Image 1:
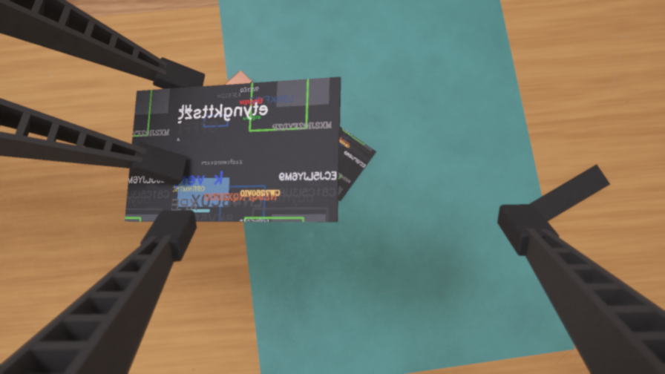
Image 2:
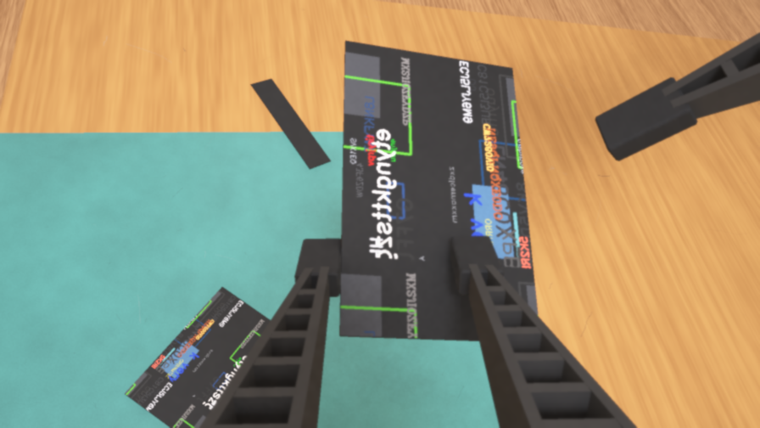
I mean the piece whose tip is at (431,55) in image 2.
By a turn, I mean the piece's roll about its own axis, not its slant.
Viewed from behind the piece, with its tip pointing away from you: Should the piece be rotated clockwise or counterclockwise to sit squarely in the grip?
counterclockwise
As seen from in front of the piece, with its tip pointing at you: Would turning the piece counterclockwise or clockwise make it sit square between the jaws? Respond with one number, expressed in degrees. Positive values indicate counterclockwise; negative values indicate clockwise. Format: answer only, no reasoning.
-15.2
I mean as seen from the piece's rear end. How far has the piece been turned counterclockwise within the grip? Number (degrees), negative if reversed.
-15.2
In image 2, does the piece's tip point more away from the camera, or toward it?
away
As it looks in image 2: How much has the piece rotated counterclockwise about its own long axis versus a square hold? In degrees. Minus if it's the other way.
-15.2
